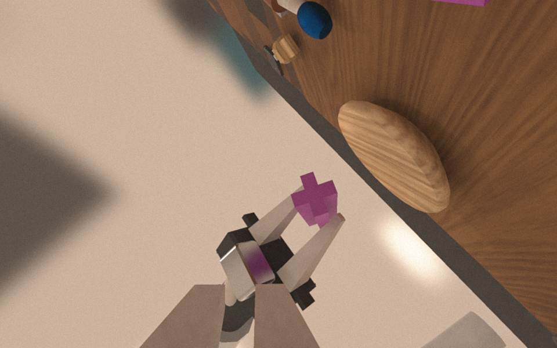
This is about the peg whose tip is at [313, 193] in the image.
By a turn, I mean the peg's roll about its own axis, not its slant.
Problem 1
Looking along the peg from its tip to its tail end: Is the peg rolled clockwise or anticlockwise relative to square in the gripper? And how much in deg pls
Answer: 20° clockwise

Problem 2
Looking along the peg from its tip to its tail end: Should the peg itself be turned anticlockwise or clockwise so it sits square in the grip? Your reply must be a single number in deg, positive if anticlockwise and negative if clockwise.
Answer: 20

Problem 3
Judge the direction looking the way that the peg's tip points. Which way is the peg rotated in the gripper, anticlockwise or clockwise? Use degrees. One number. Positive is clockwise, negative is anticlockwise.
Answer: -20

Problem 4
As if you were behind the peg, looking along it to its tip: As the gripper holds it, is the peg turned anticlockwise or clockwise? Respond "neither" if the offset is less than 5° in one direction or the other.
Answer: Anticlockwise
